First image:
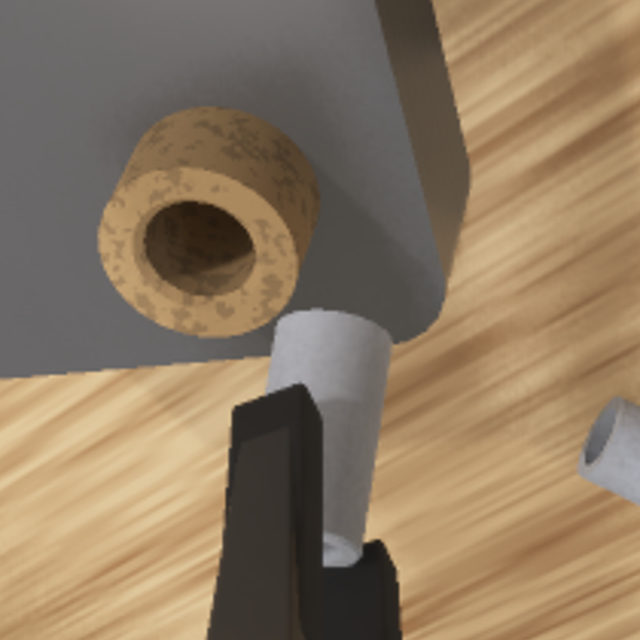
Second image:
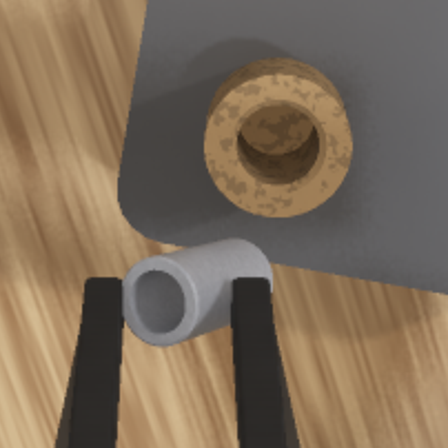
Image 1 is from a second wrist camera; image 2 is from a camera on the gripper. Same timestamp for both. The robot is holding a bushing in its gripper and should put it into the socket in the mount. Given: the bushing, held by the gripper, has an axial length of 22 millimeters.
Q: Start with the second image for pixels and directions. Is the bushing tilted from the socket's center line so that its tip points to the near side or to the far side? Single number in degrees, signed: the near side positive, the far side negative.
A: -12
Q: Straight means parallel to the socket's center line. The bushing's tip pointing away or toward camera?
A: away
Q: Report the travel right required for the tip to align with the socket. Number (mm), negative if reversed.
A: 6.3
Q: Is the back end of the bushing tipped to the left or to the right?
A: left
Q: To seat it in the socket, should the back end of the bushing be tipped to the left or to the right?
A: right
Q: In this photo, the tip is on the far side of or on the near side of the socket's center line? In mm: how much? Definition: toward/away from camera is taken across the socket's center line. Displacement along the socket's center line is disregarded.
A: far side, 16.1 mm
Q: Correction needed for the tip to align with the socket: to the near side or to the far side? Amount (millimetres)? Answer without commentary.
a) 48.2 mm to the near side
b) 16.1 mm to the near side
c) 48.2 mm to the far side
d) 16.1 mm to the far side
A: b
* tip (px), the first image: x=334, y=335
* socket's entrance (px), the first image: x=197, y=255
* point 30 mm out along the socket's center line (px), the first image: x=122, y=434
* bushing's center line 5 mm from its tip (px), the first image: x=327, y=381
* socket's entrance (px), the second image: x=278, y=147
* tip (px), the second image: x=235, y=279
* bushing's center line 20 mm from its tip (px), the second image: x=166, y=299
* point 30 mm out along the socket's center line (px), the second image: x=282, y=207
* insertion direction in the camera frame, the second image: [0.05, -0.27, 0.96]
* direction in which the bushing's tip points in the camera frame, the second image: [0.48, -0.06, 0.87]
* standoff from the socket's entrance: 12.7 mm
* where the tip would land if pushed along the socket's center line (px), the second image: x=236, y=249
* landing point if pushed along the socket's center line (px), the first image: x=355, y=263
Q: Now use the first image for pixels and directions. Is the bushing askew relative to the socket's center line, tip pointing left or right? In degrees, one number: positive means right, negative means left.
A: -9
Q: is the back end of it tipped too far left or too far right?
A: right
